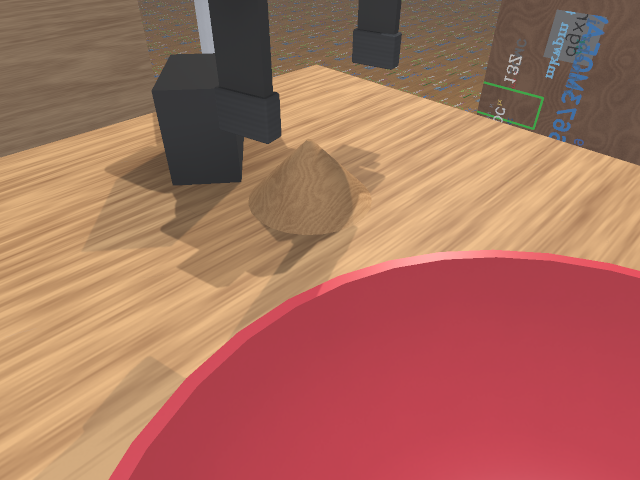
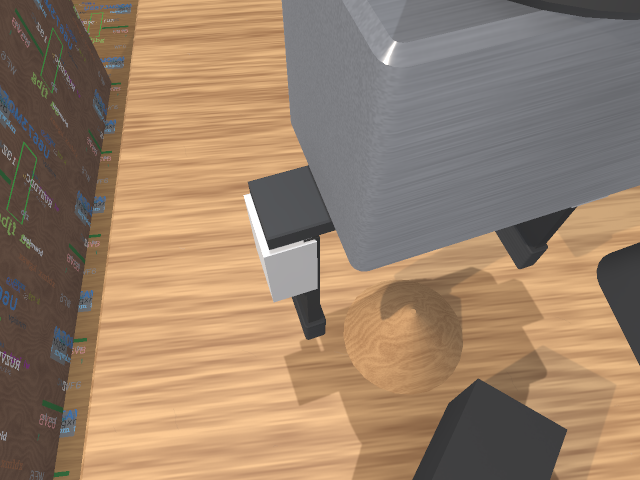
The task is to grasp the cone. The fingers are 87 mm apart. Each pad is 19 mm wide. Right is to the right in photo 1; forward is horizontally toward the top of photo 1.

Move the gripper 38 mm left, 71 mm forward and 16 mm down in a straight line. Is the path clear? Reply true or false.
false
